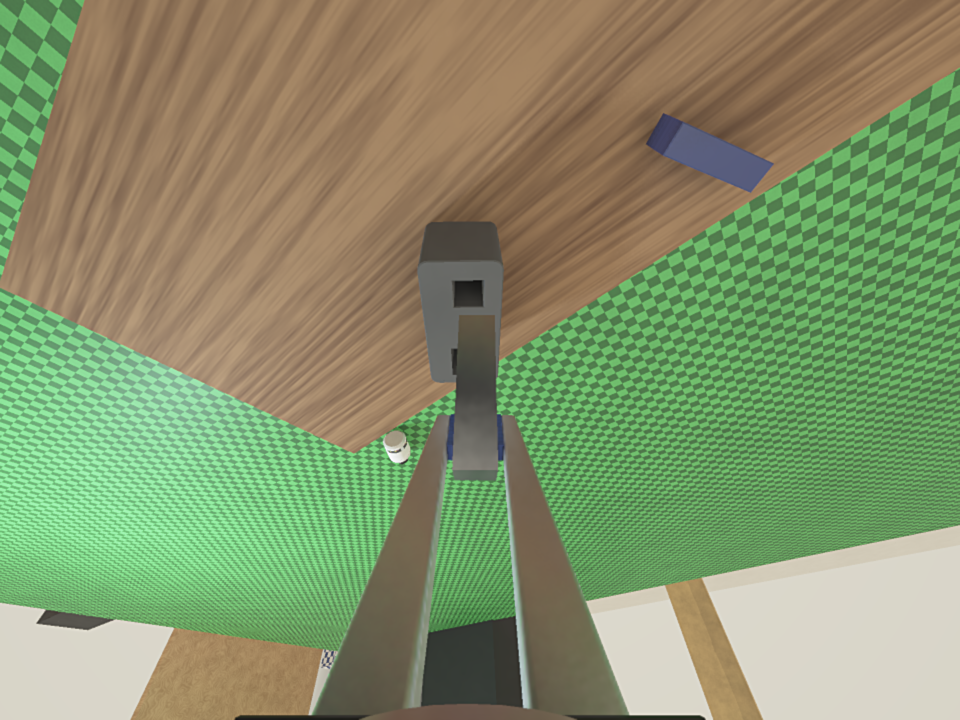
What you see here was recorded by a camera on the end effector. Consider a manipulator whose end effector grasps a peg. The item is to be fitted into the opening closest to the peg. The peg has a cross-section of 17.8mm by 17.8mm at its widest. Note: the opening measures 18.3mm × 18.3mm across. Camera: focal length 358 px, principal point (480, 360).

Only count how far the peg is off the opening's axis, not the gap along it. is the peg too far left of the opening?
no

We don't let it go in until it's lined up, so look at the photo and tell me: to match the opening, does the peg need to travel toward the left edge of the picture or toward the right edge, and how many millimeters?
Toward the left edge, 4.1 mm

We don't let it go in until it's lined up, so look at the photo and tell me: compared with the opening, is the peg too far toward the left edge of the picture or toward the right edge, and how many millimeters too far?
Toward the right edge, 4.1 mm

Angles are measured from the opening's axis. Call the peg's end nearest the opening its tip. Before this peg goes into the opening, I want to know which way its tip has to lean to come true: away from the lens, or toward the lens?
Away from the lens

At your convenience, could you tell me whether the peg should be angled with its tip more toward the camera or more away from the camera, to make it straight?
Away

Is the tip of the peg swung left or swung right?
It's swung right.

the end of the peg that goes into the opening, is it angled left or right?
right

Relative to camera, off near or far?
Near

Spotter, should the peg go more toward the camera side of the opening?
No

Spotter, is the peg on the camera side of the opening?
Yes
